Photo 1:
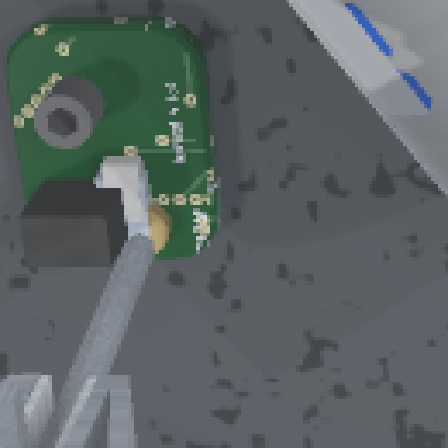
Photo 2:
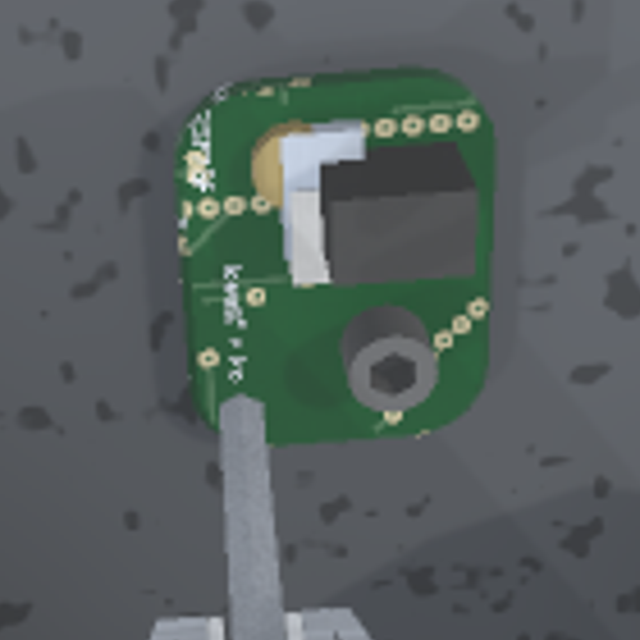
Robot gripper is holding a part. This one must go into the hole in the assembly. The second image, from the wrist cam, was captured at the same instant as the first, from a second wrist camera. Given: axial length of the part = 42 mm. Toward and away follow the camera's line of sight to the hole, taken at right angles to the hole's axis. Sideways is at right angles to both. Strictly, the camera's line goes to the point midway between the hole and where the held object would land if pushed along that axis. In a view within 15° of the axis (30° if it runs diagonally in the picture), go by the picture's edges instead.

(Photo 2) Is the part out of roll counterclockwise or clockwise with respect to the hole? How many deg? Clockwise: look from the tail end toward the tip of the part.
Hard to tell from this view: somewhere between 26° clockwise and 4° counterclockwise. I'd look again from closer, or from another side.
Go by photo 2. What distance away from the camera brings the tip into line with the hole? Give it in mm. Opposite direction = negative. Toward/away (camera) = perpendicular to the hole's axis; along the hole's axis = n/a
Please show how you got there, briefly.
Photo 2: tip at (241, 413), hole at (393, 375)
Photo 1: tip at (140, 245), hole at (62, 122)
Let g be the gap along the axis, d the offset away from photo 2's camera, and s the offset to the right in photo 2
s ≈ -11.8 mm
In photo 2 it looks -0.4 mm out along the axis: 0.55 g + 0.84 d + 0.07 s = -0.4
In photo 1 it looks 6.2 mm out along the axis: 0.55 g - 0.56 d + 0.62 s = 6.2
Solving: g = 15.1 mm, d = -9.4 mm
Final answer: 9.4
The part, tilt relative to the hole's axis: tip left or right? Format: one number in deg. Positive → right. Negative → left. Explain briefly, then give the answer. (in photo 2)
Tip at (241, 413)
20 mm back along its center line: (254, 586)
If it were straight, that would be at (266, 592)
The difference has a component of 10.5 px left
At about 16.5 px/mm, that's 10.5 / 16.5 = 0.6 mm
Its tail end leans asin(0.6 / 20) = 2° that way, so its tip points right
Final answer: 2
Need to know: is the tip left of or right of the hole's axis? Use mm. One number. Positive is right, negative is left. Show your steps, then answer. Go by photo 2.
Tip at (241, 413), hole at (393, 375)
Gap along the axis ≈ 15.0 mm
Pushed straight in, it lands at (226, 309)
Its miss has a component of 148.6 px left
Scale that way ≈ 12.61 px/mm
Offset = 148.6 / 12.61 = 11.8 mm
Final answer: -11.8
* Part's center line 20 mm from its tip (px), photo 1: (91, 368)
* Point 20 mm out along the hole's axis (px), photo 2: (437, 523)
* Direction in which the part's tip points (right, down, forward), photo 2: [0.03, -0.49, 0.87]
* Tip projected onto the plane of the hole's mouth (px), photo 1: (174, 175)
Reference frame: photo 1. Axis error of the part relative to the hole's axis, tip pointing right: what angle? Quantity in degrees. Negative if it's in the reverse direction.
-3
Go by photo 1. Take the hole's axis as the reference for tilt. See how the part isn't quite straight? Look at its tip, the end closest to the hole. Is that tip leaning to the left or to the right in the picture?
Left
